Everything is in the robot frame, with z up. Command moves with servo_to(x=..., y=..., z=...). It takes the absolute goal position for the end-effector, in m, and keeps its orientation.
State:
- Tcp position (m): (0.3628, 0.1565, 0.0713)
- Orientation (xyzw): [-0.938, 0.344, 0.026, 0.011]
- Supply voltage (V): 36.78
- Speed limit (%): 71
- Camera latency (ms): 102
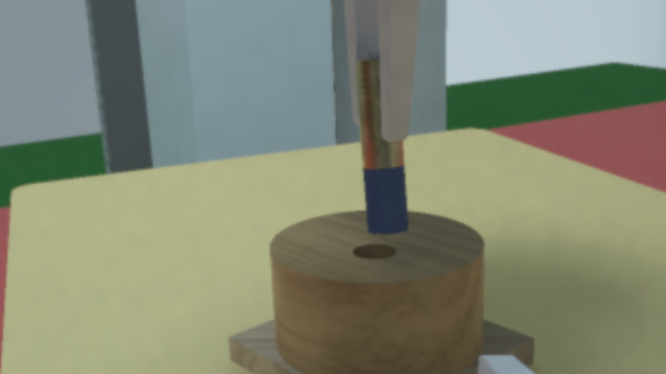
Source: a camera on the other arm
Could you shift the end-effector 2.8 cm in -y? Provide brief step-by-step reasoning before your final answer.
Now at (0.3628, 0.1565, 0.0713)
Move by (0.0000, -0.0280, 0.0000)
x: 0.3628 + 0.0000 = 0.3628
y: 0.1565 - 0.0280 = 0.1285
z: 0.0713 + 0.0000 = 0.0713
=> servo_to(x=0.3628, y=0.1285, z=0.0713)
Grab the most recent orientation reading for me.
[-0.938, 0.344, 0.026, 0.011]
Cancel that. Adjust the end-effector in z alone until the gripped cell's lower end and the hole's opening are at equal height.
servo_to(x=0.3628, y=0.1565, z=0.0625)
